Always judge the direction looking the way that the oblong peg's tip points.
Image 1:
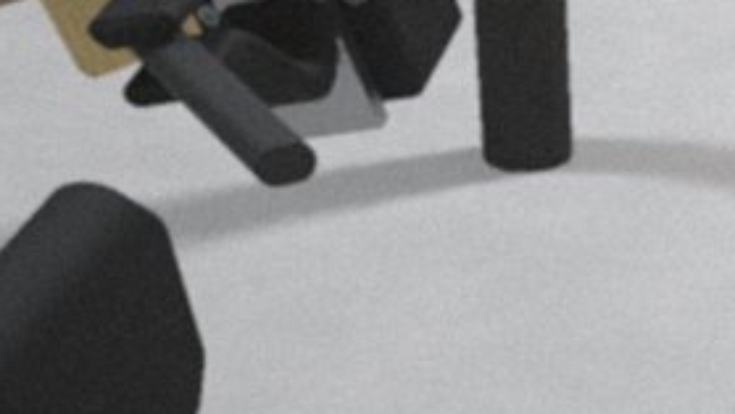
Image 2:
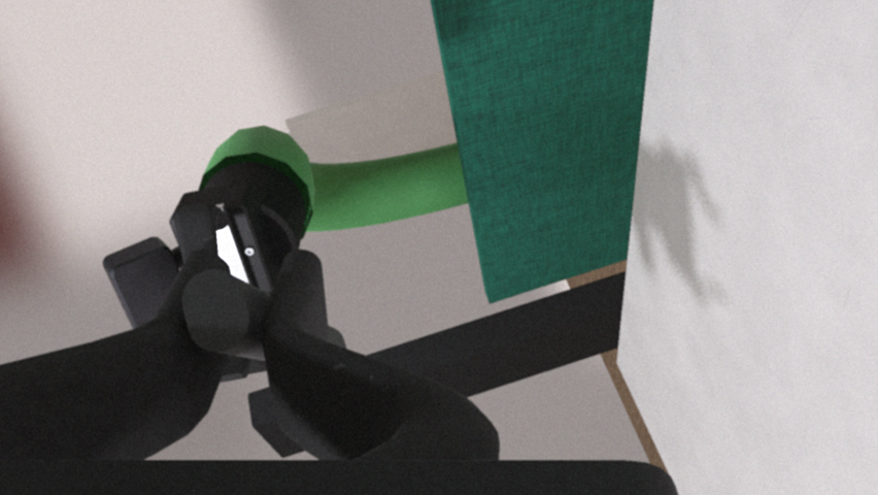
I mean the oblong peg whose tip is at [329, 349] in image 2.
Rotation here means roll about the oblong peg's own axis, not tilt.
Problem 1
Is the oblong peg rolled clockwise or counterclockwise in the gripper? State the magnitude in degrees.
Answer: 18 degrees counterclockwise
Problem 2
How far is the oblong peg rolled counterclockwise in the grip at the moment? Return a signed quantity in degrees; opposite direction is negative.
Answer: 18
